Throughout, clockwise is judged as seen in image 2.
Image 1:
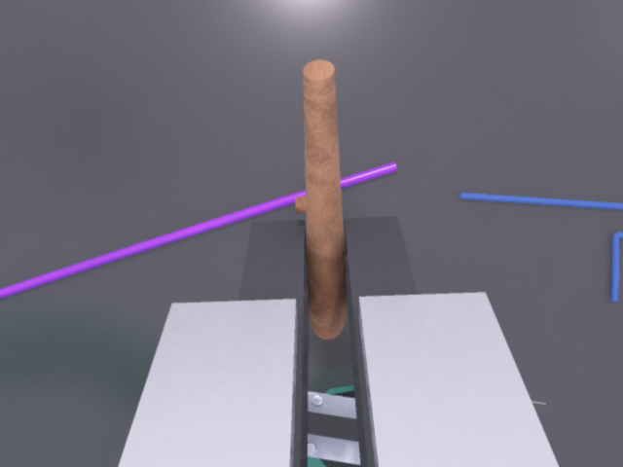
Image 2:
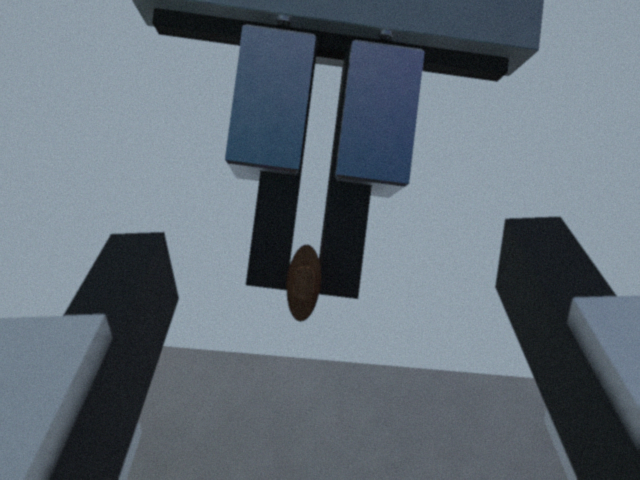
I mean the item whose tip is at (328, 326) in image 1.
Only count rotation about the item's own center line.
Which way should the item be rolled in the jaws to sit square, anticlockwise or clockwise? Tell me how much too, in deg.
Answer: 2 deg clockwise
